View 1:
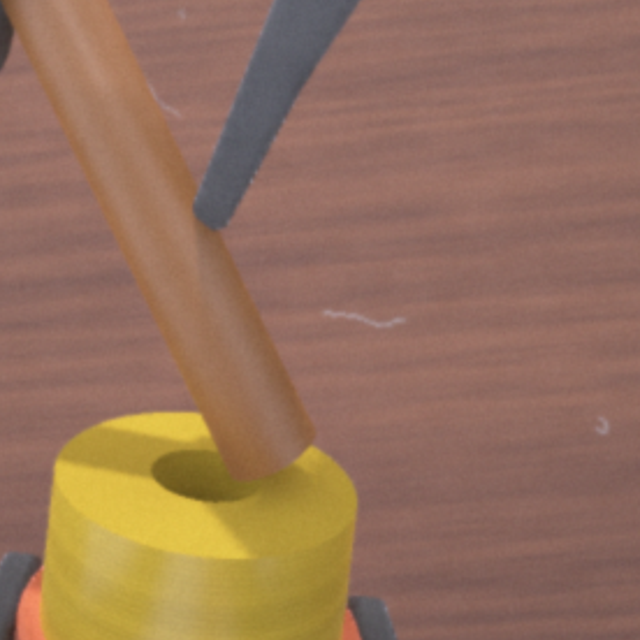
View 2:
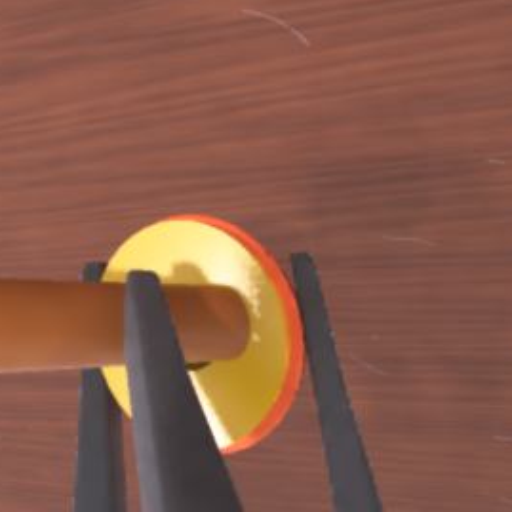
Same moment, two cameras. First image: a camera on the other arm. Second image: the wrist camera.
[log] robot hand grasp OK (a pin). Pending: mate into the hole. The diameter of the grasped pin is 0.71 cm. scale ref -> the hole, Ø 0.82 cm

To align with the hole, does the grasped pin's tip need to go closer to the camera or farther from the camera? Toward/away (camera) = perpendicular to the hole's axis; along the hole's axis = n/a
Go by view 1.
Closer

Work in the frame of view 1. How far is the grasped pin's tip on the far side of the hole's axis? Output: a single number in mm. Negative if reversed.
0.7

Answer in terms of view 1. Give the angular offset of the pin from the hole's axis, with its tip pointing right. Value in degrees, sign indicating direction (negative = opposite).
32

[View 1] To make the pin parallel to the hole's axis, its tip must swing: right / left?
Left
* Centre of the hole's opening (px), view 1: [206, 474]
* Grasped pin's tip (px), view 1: [272, 451]
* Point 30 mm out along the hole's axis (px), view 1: [251, 69]
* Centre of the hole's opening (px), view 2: [186, 327]
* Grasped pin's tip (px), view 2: [224, 321]
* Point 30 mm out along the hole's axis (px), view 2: [132, 334]
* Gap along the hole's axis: 2.0 mm
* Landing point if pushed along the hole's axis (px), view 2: [226, 321]
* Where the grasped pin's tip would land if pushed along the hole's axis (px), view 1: [269, 479]

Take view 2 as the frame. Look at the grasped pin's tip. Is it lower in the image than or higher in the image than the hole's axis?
Higher
